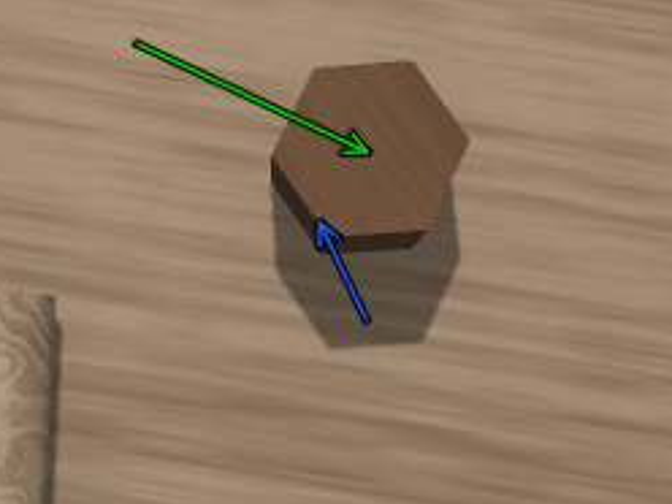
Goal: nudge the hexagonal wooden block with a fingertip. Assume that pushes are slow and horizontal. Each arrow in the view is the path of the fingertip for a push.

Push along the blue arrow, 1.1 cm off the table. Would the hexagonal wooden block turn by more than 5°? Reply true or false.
true

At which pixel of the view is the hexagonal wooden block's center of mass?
(365, 162)

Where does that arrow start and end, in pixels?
From (366, 320) to (319, 222)
